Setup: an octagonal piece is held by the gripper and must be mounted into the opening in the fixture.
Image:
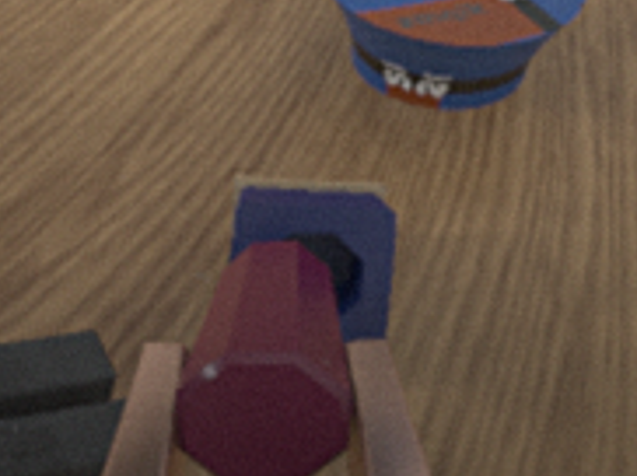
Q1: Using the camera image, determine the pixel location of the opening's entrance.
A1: x=310, y=280
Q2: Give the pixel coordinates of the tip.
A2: x=276, y=287
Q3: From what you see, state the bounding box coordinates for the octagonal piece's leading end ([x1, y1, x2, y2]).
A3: [230, 246, 322, 326]
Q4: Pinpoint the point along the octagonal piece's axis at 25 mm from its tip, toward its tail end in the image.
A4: x=271, y=339
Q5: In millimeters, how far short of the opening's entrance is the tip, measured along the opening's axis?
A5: Unclear from nearly end-on: roughly 0 to 12 mm. A look from the side would settle it.
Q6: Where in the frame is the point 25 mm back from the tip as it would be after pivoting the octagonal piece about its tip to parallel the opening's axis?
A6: x=278, y=334
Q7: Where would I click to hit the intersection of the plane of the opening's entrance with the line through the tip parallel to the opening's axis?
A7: x=276, y=275
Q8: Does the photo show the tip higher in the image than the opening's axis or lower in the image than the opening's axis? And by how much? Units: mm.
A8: 1.0 mm higher
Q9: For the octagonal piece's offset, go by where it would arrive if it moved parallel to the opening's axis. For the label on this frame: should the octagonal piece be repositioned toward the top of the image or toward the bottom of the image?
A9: Bottom
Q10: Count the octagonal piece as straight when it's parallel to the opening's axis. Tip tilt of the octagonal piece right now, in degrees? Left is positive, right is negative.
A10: -2°
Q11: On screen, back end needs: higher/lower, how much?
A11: Higher, 2°
